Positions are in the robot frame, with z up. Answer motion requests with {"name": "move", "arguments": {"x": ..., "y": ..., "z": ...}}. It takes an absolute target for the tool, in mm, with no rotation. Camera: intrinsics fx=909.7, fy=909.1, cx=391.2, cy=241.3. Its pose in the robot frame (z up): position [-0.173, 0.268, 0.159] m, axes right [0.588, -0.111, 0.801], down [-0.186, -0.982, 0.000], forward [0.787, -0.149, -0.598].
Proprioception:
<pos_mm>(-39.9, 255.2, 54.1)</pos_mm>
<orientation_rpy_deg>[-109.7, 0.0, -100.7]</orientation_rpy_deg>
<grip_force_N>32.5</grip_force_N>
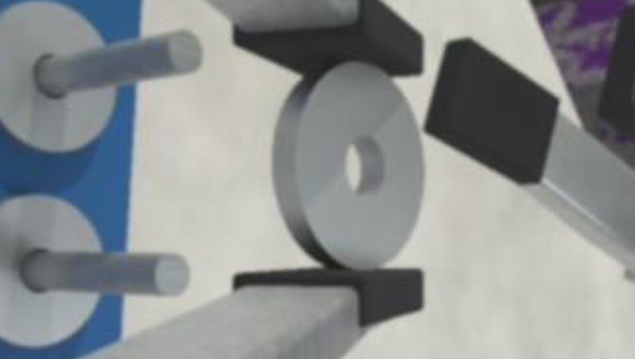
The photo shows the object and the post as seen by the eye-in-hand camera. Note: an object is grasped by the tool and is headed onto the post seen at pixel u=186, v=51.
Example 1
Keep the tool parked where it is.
{"name": "move", "arguments": {"x": -39.9, "y": 255.2, "z": 54.1}}
